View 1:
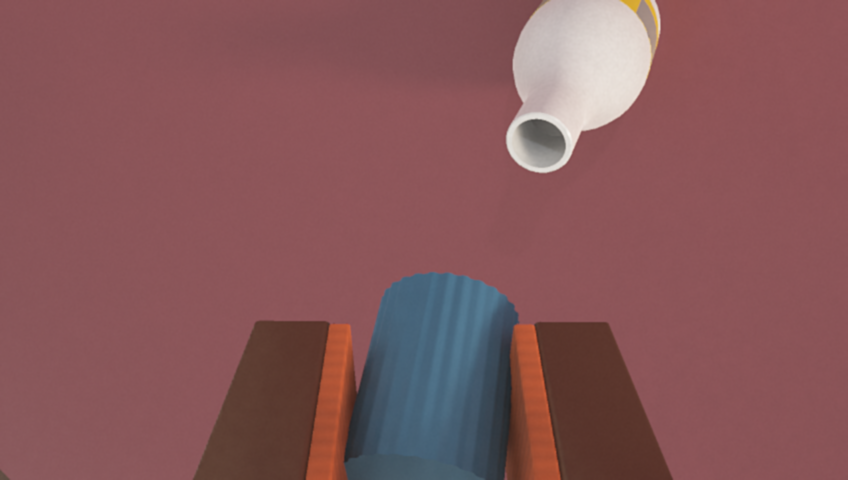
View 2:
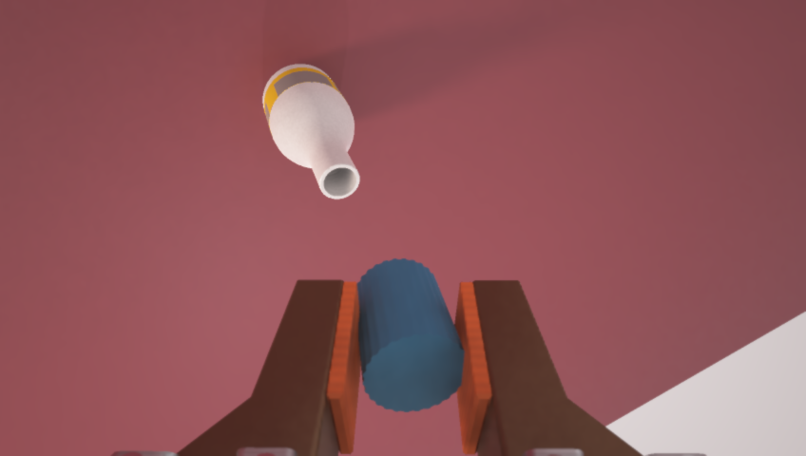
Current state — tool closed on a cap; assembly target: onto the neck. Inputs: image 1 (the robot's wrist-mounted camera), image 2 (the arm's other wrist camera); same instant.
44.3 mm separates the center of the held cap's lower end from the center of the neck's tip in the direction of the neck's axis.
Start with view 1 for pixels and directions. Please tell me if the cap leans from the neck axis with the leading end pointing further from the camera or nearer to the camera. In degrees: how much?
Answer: 9 degrees nearer
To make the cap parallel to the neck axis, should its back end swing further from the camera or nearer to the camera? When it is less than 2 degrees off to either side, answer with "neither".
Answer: Nearer
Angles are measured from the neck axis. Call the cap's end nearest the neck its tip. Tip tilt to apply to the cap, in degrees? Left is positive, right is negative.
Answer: -15°
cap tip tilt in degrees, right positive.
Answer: -15
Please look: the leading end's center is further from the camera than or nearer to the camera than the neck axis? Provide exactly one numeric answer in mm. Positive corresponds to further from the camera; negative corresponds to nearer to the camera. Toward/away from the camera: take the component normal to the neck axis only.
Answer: 0.6
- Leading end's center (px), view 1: (449, 314)
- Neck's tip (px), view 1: (538, 143)
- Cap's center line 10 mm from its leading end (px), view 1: (436, 386)
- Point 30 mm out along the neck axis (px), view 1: (486, 245)
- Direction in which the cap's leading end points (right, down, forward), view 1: [0.17, -0.76, 0.62]
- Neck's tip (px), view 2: (340, 182)
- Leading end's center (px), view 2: (396, 293)
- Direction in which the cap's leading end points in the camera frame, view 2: [-0.16, -0.47, 0.87]
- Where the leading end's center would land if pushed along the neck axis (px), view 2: (341, 180)
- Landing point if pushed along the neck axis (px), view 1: (536, 145)
